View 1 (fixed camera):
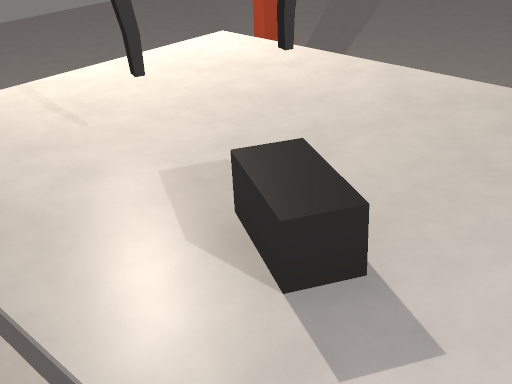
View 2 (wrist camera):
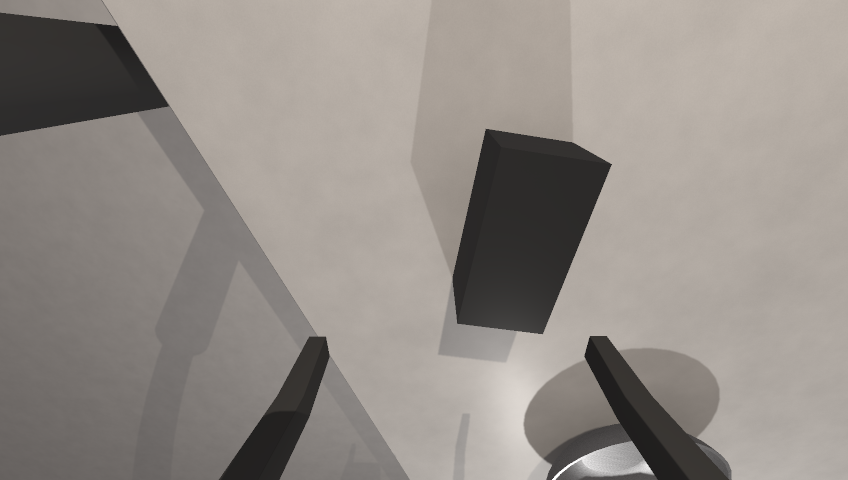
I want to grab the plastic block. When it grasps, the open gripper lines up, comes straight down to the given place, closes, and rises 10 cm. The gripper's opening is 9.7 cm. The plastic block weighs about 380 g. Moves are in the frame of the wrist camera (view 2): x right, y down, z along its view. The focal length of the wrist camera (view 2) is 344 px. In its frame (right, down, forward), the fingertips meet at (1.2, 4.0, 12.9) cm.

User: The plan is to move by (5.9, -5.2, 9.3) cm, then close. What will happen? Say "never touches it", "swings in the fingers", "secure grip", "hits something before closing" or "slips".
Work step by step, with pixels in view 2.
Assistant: Open fingertips: (458, 221) and (609, 220)
Their height above the table: 3.8 cm
Way in: clear.
The fingers overlap it by 1.8 cm from their tips.
Width at the pads: 6.3 cm
Once gripped, the pads press on it about 10° from head-on.
Weight: about 380 g
Center of mass: (514, 233), 1.4 cm horizontally from the middle of where it's gripped
The pads can hold that.
Answer: secure grip

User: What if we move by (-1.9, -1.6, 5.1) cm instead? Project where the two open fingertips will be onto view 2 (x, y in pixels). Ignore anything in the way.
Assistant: (319, 286) and (504, 285)

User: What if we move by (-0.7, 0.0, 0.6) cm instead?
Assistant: (314, 341) and (561, 341)
